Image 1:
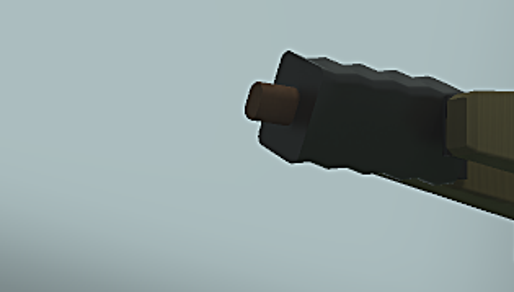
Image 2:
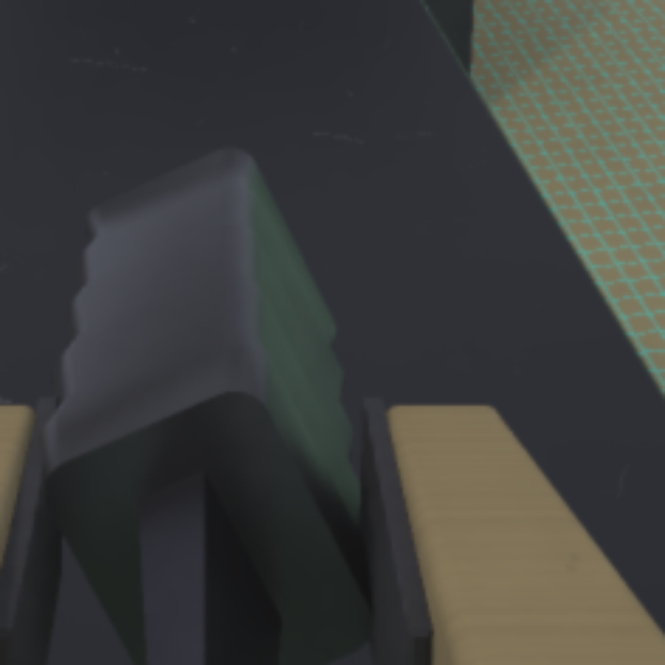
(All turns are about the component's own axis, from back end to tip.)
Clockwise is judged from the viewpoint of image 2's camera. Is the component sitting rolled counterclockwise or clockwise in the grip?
Counterclockwise
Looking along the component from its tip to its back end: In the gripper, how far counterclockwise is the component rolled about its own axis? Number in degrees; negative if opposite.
-25.6
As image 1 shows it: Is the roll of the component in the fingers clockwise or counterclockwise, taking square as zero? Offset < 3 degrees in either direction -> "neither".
Clockwise
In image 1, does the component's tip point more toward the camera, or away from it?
Toward
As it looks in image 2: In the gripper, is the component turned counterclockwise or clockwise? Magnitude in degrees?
Counterclockwise, 25.6 degrees
